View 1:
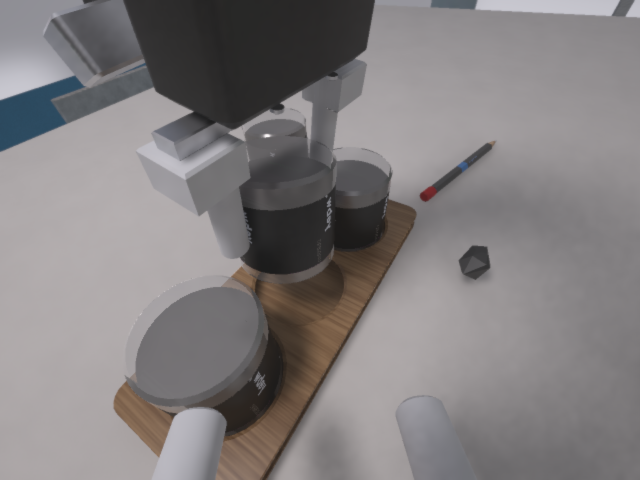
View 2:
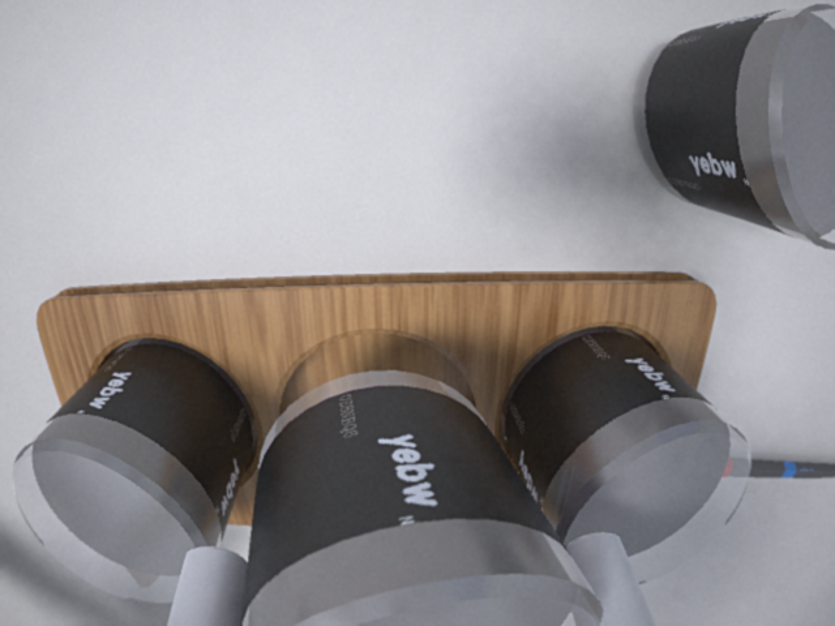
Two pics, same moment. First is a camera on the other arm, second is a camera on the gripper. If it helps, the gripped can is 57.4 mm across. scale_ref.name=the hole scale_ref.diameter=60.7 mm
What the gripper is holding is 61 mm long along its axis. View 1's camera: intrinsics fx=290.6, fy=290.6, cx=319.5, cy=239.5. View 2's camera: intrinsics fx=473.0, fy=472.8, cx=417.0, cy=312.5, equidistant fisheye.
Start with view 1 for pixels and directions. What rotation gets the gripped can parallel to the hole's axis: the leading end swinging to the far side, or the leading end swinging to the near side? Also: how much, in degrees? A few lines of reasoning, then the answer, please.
Leading end at [287, 250]
50 mm back along its center line: [279, 176]
If it were straight, that would be at [274, 183]
The difference has a component of 7.3 px to the far side
At about 1.17 px/mm, that's 7.3 / 1.17 = 6.2 mm
Its tail end leans asin(6.2 / 50) = 7° that way, so its leading end points to the near side
Answer: 7 degrees to the far side
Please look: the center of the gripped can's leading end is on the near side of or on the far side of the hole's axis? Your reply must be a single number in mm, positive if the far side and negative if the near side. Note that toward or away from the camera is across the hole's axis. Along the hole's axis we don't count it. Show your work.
View 1: leading end at [287, 250], hole at [299, 282]
View 2: leading end at [377, 472], hole at [377, 426]
Let g be the gap along the axis, d the offset away from view 1's camera, and s the offset to the right in view 1
s ≈ -4.3 mm
In view 1 it looks 19.9 mm out along the axis: 0.58 g + 0.82 d + 0.02 s = 19.9
In view 2 it looks 11.3 mm out along the axis: 0.57 g - 0.59 d + 0.57 s = 11.3
Solving: g = 28.5 mm, d = 4.2 mm
Answer: 4.2
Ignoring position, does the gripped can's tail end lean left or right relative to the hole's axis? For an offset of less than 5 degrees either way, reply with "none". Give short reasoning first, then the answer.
Leading end at [287, 250]
50 mm back along its center line: [279, 176]
If it were straight, that would be at [274, 183]
The difference has a component of 5.7 px right
At about 2.03 px/mm, that's 5.7 / 2.03 = 2.8 mm
Its tail end leans asin(2.8 / 50) = 3° that way, so its leading end points left
Answer: none
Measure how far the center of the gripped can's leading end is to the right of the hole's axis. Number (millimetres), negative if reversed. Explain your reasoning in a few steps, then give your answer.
Leading end at [287, 250], hole at [299, 282]
Gap along the axis ≈ 28.6 mm
Pushed straight in, it lands at [292, 278]
Its miss has a component of 6.4 px left
Scale that way ≈ 1.48 px/mm
Offset = 6.4 / 1.48 = 4.3 mm
Answer: -4.3
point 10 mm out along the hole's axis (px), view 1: [297, 273]
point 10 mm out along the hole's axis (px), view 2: [377, 446]
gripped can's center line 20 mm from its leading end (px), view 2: [390, 527]
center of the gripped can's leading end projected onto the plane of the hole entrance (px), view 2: [377, 409]
